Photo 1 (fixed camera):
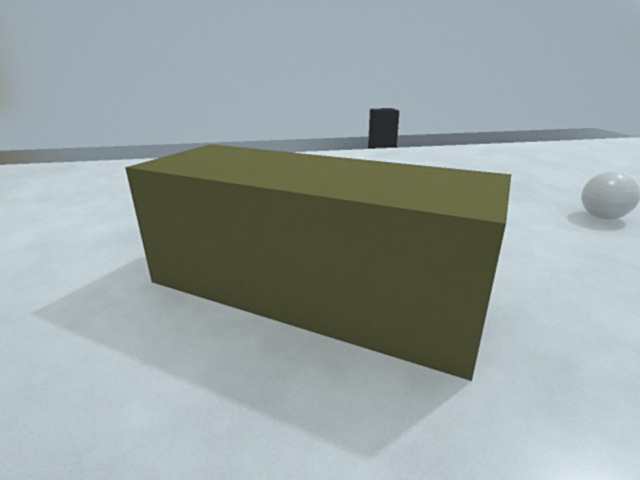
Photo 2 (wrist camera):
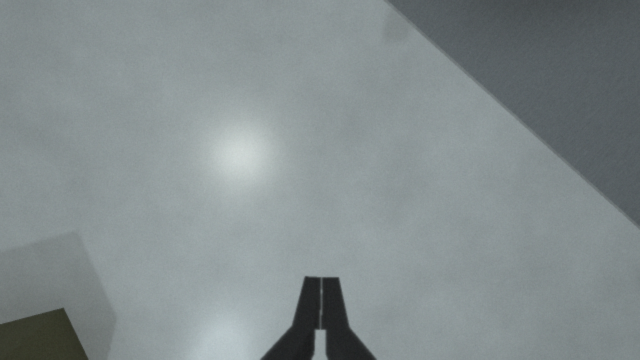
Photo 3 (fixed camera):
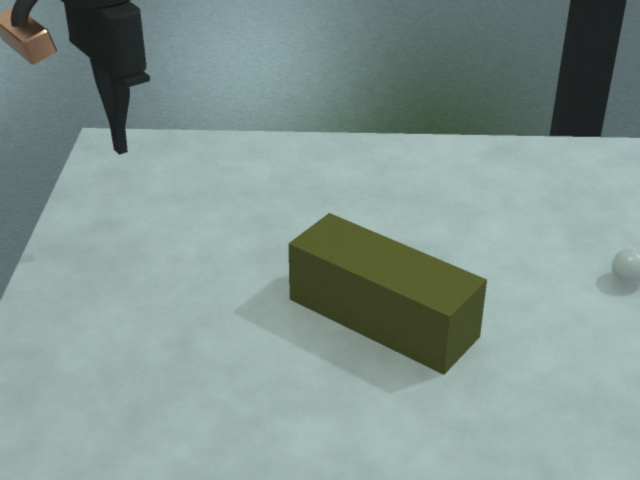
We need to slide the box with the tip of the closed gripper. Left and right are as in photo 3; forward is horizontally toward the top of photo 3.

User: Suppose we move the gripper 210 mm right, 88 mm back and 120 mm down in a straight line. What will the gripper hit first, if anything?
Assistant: The box
